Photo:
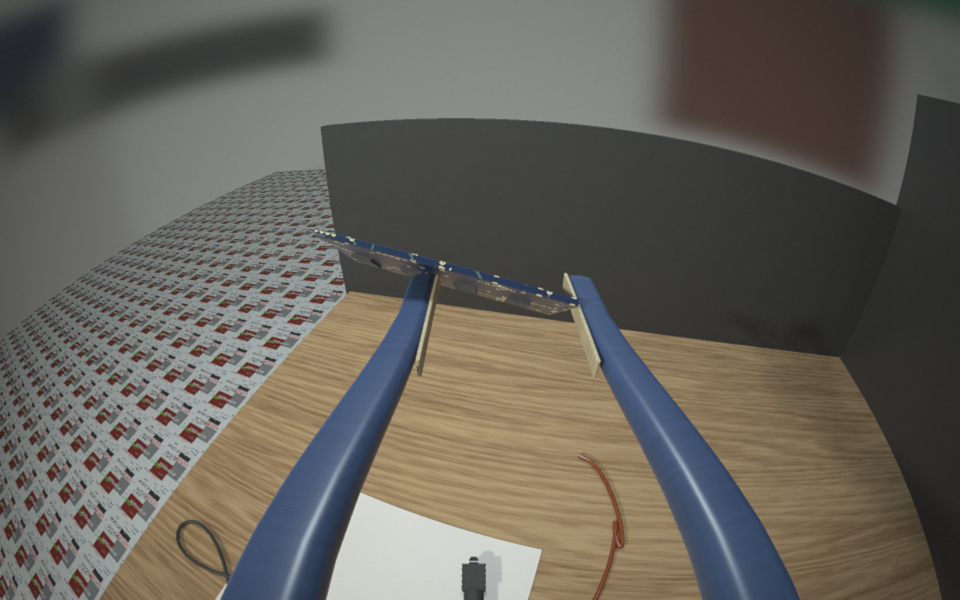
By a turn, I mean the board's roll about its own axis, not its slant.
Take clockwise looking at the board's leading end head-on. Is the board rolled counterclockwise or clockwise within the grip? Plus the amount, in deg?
14.7 degrees counterclockwise

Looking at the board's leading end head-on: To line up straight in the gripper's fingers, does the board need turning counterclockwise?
No

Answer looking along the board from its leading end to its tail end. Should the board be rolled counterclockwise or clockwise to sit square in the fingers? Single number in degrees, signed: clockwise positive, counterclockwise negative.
14.7
